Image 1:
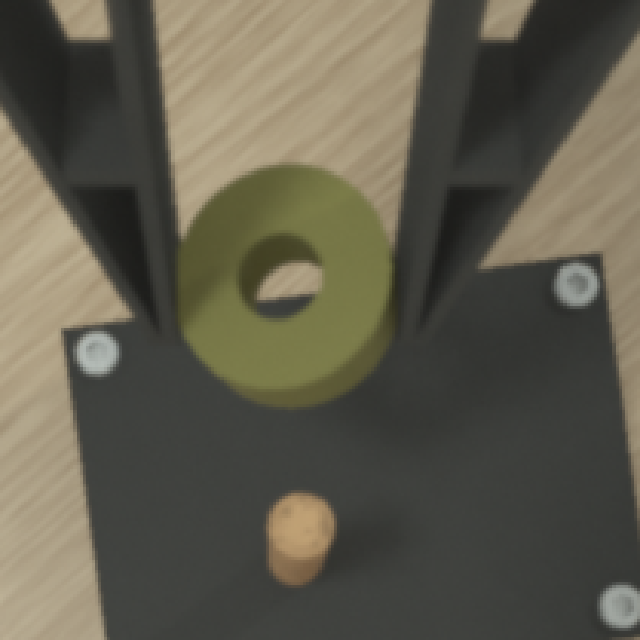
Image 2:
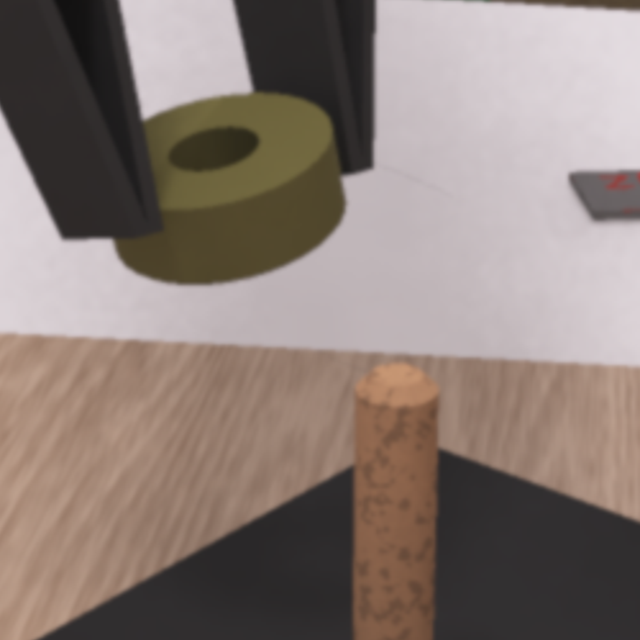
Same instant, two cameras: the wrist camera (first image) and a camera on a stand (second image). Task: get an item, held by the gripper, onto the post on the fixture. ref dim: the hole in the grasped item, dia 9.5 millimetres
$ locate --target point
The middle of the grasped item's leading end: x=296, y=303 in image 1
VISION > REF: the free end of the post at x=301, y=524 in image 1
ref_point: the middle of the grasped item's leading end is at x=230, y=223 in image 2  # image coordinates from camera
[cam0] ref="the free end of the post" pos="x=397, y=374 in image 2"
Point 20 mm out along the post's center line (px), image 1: x=306, y=498
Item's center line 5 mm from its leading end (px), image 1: x=287, y=288
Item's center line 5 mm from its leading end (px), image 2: x=221, y=181
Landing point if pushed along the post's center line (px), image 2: x=232, y=303
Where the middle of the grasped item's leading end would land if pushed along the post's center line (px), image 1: x=294, y=328
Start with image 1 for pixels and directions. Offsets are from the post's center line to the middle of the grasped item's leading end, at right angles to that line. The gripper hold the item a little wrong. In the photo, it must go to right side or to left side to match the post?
Right side
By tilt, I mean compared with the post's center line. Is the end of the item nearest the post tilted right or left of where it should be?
right
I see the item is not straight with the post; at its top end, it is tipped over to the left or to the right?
It is tipped to the left.
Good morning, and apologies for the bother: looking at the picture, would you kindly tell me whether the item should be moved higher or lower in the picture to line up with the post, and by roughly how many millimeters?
Lower, by 24.4 mm
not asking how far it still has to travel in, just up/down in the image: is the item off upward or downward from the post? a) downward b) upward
b
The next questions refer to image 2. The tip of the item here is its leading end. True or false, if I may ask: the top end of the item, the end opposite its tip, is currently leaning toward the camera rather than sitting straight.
True
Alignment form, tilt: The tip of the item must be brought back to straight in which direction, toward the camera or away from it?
The tip must be brought back 9° toward the camera.
